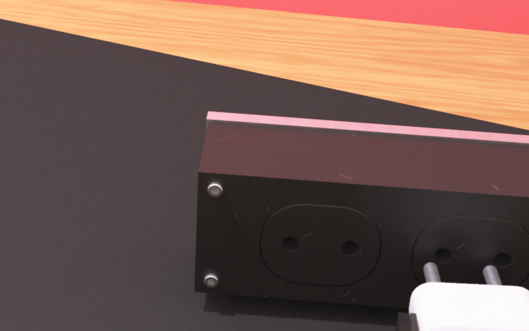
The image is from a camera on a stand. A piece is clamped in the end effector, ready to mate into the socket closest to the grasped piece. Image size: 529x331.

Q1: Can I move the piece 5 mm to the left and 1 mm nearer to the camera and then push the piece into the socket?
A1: Not yet. That move goes the wrong way. Swing the piece's back end 3 degrees to the left, pivoting on its leading end. Shift the piece 5 mm to the right and 1 mm nearer to the camera. Then push it straight in.
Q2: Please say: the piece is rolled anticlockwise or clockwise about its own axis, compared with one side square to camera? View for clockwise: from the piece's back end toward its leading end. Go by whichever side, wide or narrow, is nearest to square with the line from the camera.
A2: clockwise
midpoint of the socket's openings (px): [472, 258]
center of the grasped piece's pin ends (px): [459, 268]
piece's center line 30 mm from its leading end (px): [477, 328]
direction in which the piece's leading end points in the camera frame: [0.00, -0.49, 0.87]
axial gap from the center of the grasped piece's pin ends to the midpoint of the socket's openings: 3 mm
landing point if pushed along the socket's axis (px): [458, 262]
